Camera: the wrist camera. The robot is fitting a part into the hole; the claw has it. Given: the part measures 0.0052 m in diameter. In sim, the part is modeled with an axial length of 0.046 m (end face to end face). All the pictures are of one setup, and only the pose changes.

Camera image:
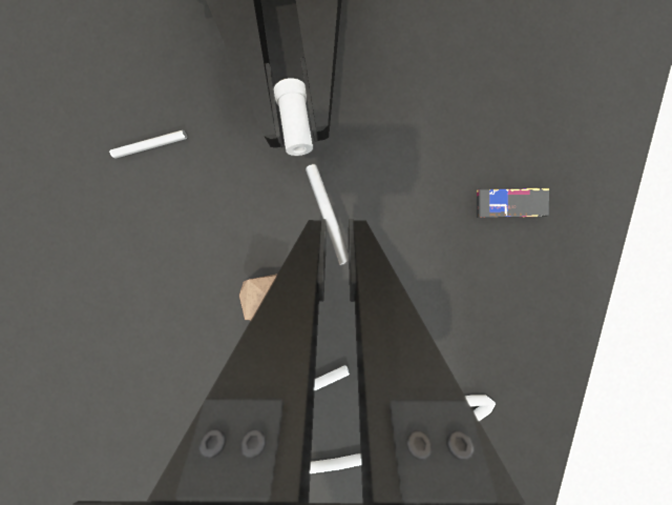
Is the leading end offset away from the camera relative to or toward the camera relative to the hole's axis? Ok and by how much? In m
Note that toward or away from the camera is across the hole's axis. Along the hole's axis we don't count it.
Toward, 0.002 m
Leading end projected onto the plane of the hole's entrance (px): [307, 146]
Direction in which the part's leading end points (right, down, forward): [-0.33, -0.93, 0.17]
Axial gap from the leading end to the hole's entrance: 0.010 m

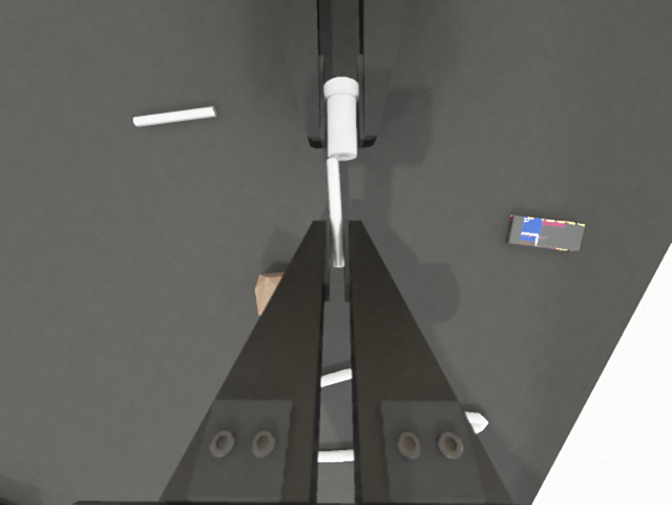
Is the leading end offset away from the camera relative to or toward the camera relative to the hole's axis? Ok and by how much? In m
0.000 m
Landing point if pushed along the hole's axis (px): [332, 156]
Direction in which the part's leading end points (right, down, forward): [-0.06, -1.00, -0.02]
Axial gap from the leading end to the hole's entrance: 0.001 m

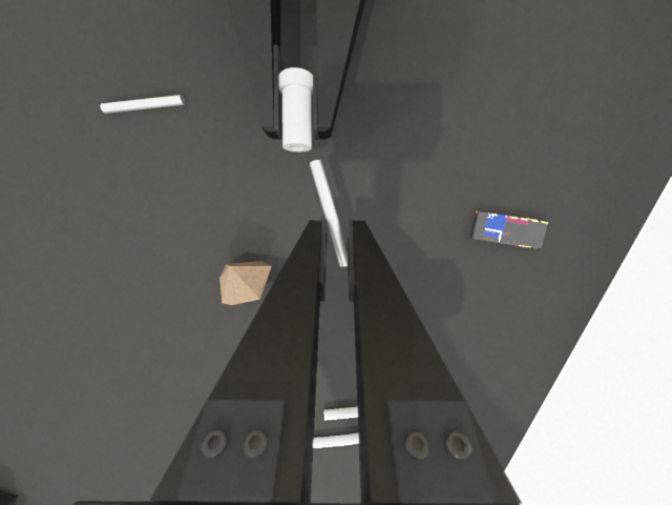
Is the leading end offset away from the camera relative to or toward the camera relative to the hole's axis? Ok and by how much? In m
Toward, 0.003 m
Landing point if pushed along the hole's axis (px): [315, 145]
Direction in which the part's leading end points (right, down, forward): [-0.29, -0.96, -0.06]
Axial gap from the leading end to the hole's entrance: 0.007 m

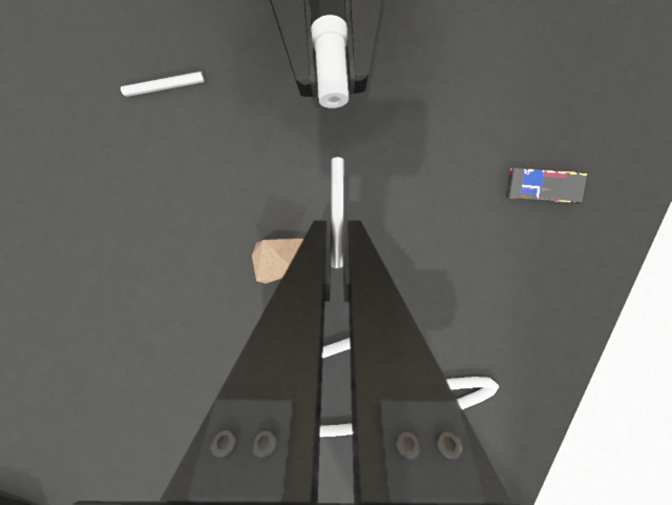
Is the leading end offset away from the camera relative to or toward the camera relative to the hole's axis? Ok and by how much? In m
Away, 0.001 m
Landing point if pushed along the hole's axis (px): [333, 102]
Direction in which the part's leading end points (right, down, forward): [0.00, -1.00, -0.06]
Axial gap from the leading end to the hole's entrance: 0.024 m

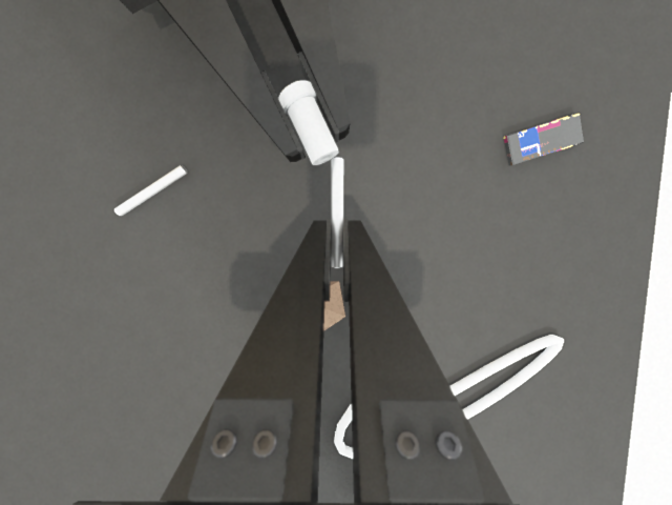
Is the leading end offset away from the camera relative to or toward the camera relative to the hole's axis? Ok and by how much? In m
Away, 0.002 m
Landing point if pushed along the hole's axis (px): [335, 154]
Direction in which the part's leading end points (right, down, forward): [0.00, -1.00, -0.06]
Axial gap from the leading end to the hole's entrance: 0.002 m

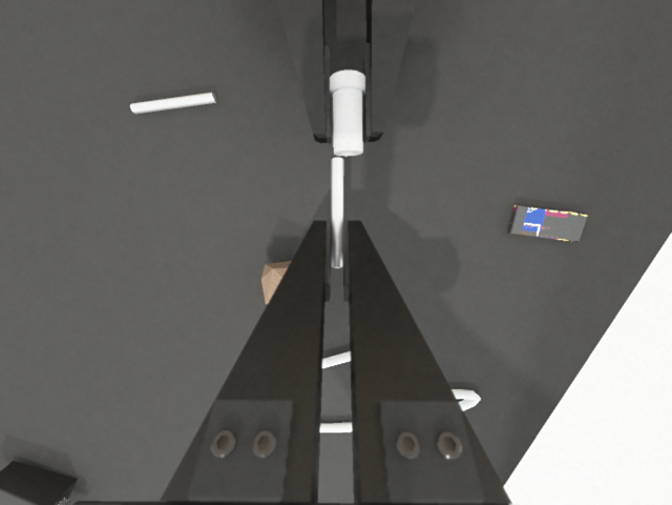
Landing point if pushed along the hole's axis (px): [337, 153]
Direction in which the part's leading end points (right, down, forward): [0.00, -1.00, -0.06]
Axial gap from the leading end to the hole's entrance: 0.002 m

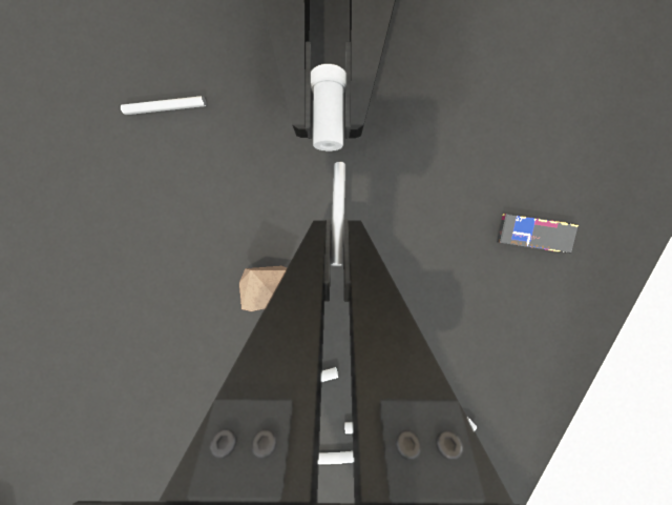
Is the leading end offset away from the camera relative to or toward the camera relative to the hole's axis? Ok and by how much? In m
Away, 0.009 m
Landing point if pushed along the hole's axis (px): [340, 153]
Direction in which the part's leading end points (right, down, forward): [0.04, -0.98, 0.19]
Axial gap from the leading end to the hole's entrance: 0.005 m

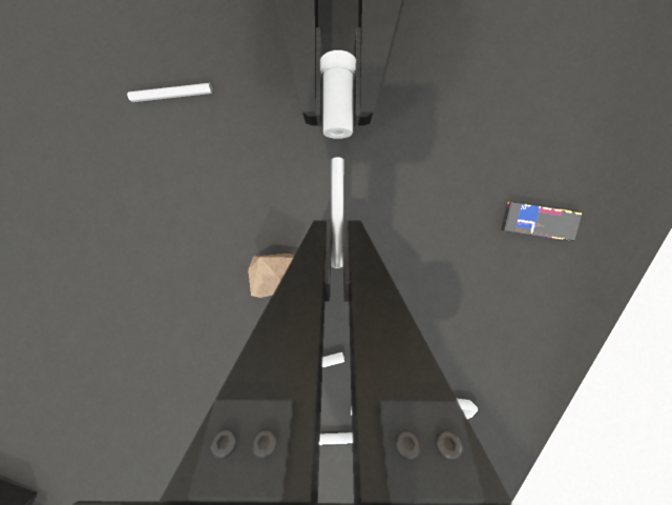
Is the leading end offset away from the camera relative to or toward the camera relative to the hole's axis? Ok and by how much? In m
0.000 m
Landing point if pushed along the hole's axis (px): [337, 133]
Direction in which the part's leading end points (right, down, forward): [0.00, -1.00, -0.06]
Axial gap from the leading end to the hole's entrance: 0.011 m
